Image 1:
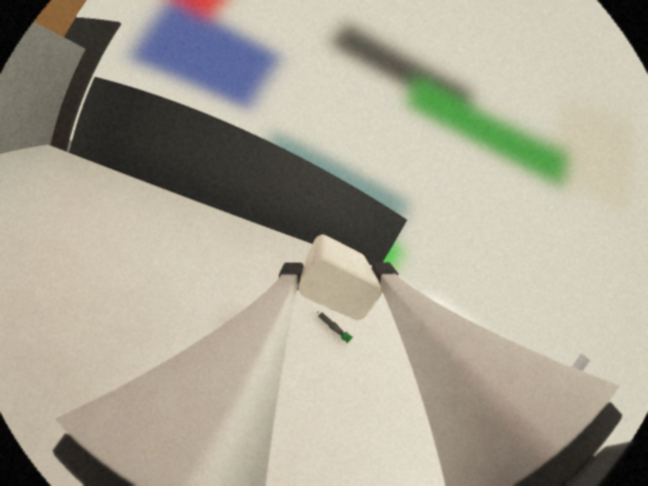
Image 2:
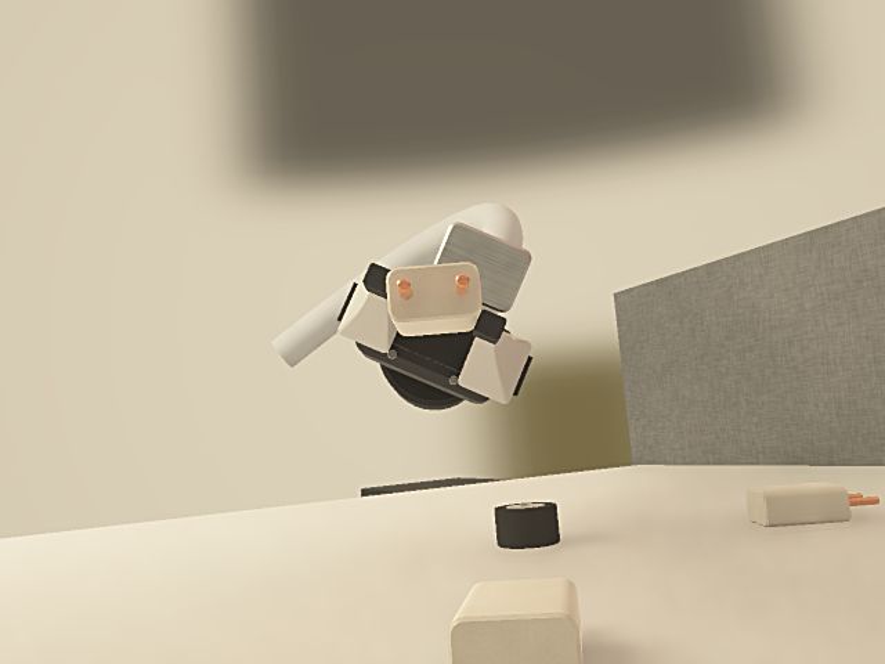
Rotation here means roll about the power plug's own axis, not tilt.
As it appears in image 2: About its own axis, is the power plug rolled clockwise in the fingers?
No

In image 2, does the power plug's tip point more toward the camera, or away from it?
Toward
